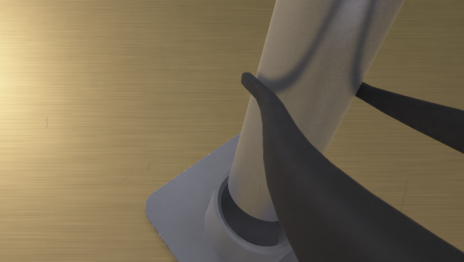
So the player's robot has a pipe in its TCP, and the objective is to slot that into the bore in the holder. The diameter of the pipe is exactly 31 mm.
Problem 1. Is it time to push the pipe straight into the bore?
Not yet. Tilt the pipe's upper end 9° toward the bottom of the picture, pivoting on its tip. Move the pipe 3.6 mm toward the bottom of the picture. Then guide it straight in.
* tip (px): [262, 189]
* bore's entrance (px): [258, 206]
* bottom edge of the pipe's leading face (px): [272, 221]
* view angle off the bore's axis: 29°
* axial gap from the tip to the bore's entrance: 10.1 mm
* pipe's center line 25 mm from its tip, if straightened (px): [278, 162]
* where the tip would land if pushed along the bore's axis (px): [256, 198]
